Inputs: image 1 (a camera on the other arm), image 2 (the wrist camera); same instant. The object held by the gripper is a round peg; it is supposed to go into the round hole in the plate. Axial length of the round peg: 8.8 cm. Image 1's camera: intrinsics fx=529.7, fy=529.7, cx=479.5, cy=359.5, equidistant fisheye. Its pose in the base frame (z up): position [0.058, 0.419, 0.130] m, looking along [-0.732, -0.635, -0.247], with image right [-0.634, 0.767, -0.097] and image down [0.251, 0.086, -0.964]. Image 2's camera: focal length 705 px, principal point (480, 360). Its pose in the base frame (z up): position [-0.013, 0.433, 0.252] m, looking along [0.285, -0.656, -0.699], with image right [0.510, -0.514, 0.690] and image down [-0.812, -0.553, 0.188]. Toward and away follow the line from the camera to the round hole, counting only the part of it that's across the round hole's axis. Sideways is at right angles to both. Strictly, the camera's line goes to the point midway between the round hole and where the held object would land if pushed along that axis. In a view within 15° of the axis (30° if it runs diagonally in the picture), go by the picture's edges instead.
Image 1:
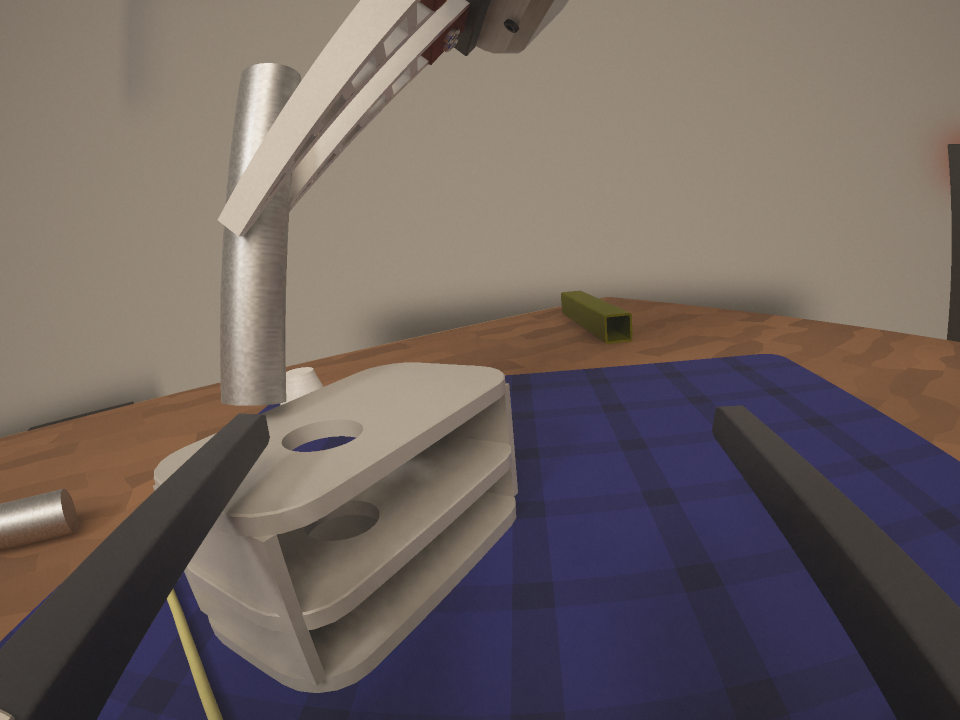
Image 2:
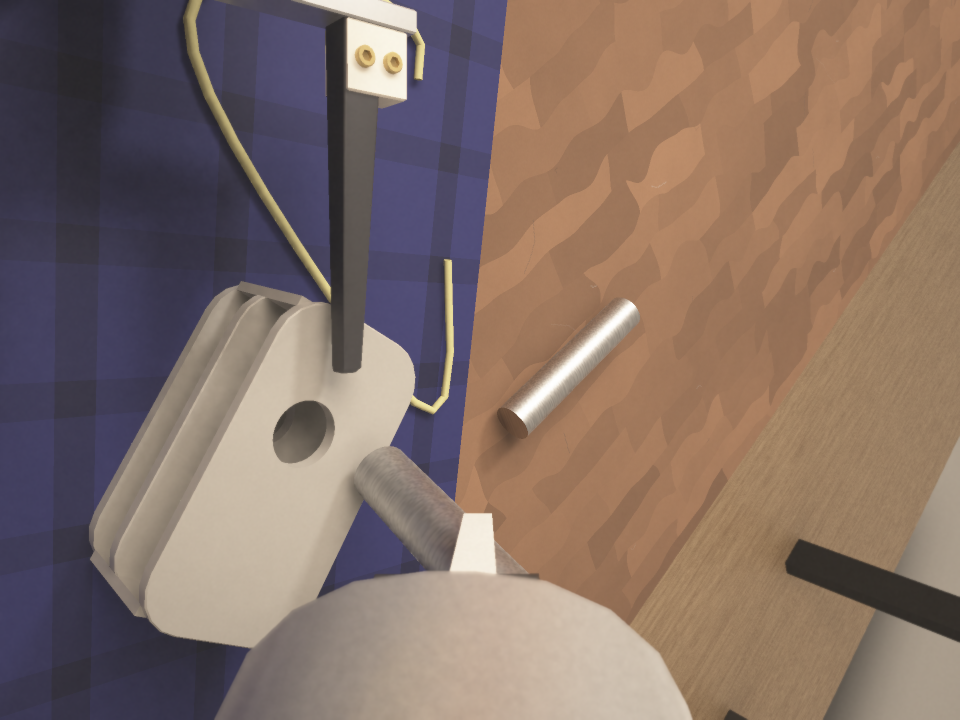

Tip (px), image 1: (253, 401)
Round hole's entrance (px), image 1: (322, 434)
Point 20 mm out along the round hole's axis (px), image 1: (306, 347)
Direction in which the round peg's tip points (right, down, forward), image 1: [-0.01, 1.00, 0.04]
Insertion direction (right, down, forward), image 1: [0.10, 0.96, 0.25]
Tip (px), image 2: (380, 472)
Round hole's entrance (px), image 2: (304, 434)
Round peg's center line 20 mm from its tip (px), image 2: (416, 509)
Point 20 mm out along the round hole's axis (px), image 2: (345, 455)
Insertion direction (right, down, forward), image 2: [-0.69, -0.19, 0.70]
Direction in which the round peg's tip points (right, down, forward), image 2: [-0.59, -0.40, 0.71]
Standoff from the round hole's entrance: 5 mm
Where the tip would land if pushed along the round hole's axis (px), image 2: (371, 467)
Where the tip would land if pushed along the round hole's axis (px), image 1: (257, 419)

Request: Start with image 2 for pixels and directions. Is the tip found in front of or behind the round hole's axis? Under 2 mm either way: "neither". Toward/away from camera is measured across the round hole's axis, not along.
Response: Behind

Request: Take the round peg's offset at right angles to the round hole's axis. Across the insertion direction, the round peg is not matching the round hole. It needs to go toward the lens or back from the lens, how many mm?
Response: Toward the lens, 26 mm.

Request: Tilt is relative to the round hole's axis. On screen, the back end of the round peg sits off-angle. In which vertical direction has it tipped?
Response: Down

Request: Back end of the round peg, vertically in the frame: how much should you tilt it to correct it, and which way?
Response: 13°, up

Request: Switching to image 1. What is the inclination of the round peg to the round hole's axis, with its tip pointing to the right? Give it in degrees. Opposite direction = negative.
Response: -10

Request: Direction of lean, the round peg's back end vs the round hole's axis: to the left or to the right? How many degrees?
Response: 10° right
